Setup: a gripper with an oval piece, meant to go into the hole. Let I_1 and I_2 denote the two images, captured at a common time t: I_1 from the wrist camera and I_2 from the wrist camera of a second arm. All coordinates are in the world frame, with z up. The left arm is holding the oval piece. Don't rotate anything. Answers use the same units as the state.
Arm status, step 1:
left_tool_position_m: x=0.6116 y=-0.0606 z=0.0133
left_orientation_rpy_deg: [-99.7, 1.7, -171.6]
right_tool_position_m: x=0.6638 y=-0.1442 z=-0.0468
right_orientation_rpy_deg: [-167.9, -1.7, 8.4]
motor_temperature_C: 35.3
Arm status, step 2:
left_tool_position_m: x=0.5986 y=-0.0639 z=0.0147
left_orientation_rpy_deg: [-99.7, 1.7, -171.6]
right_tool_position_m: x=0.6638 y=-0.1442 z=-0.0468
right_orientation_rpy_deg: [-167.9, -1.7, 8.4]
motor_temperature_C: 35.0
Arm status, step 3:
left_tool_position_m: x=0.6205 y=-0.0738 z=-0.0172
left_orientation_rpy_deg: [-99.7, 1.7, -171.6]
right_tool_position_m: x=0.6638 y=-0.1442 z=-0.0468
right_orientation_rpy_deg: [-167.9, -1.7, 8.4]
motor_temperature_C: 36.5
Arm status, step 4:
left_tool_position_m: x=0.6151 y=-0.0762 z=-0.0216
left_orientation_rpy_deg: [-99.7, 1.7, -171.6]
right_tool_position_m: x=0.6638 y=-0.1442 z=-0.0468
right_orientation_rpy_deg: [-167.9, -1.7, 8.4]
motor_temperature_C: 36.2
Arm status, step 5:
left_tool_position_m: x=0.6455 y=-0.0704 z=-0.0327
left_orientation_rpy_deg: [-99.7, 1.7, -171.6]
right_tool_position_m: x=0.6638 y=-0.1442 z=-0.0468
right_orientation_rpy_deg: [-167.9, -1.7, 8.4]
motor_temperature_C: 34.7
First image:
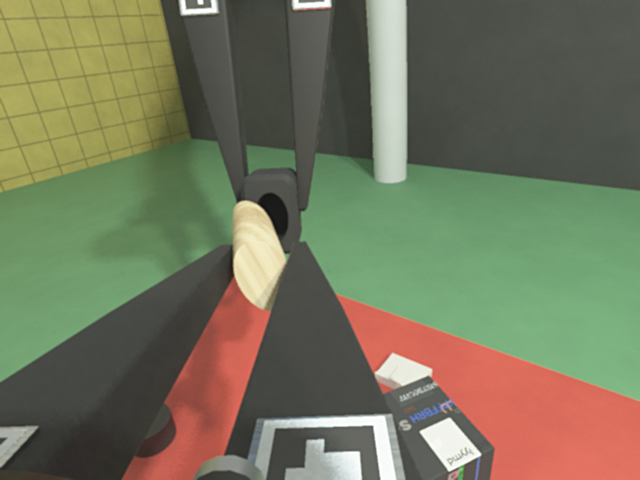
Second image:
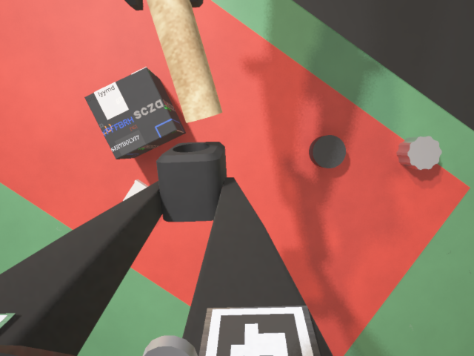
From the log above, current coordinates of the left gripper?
x=0.6455 y=-0.0704 z=-0.0327

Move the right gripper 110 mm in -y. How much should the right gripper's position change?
x=0.0000 y=-0.1100 z=0.0000
